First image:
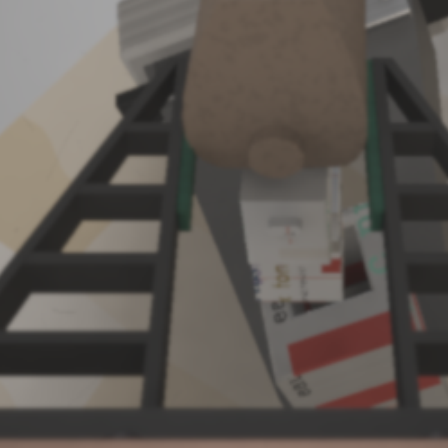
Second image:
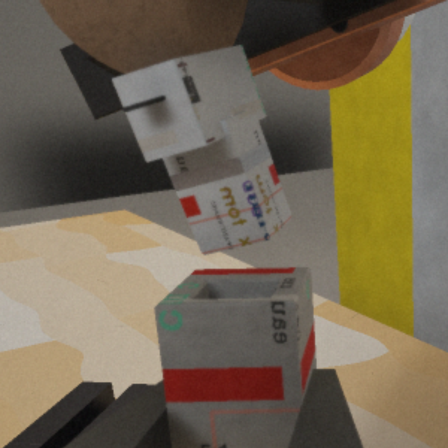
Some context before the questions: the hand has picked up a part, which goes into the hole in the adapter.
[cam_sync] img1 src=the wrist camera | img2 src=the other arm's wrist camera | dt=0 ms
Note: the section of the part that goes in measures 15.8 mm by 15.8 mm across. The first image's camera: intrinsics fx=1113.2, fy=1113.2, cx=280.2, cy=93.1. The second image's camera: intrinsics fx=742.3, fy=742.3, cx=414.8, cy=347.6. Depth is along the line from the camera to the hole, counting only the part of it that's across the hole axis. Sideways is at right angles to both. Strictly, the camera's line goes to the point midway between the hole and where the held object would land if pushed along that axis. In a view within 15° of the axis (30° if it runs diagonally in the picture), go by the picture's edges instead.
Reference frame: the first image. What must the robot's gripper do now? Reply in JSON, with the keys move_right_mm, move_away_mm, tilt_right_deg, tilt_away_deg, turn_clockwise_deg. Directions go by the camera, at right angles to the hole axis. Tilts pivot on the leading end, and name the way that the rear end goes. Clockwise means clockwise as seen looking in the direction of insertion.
{"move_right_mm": 3.8, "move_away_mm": 4.6, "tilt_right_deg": -16, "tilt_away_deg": -1, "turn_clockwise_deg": -12}
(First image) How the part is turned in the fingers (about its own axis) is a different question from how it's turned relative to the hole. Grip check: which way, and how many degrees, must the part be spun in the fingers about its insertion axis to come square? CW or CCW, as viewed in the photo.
CCW 3°
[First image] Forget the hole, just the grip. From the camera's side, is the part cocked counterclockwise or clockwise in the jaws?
clockwise
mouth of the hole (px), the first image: (323, 268)
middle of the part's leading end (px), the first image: (301, 268)
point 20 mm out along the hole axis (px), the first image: (292, 213)
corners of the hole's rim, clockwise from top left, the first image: (278, 248), (353, 222), (371, 289), (292, 315)
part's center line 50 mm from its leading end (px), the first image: (283, 68)
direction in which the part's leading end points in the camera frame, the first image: [0.07, 0.74, 0.67]
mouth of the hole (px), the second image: (236, 288)
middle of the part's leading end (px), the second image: (249, 236)
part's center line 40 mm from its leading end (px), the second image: (177, 46)
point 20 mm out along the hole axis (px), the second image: (228, 194)
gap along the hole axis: 10 mm
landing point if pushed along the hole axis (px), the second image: (252, 282)
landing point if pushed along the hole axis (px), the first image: (316, 295)
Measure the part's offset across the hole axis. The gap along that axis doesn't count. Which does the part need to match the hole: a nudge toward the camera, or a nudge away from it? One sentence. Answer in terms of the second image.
It needs a nudge toward the camera.
